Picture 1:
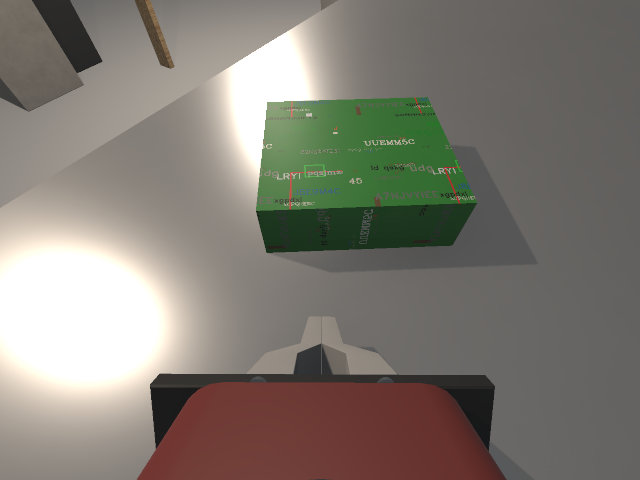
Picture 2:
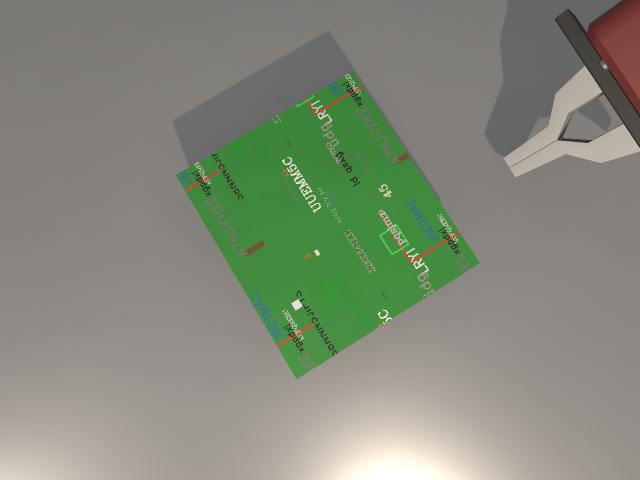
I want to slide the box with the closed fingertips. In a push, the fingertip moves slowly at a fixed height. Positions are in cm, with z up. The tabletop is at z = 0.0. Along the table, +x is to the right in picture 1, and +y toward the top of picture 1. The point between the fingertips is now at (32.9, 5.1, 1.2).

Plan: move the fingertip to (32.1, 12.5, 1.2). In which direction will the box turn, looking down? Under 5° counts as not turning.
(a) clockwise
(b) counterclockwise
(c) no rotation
a

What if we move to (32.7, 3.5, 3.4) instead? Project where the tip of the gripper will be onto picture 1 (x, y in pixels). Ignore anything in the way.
(317, 355)

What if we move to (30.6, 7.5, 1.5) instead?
(274, 281)
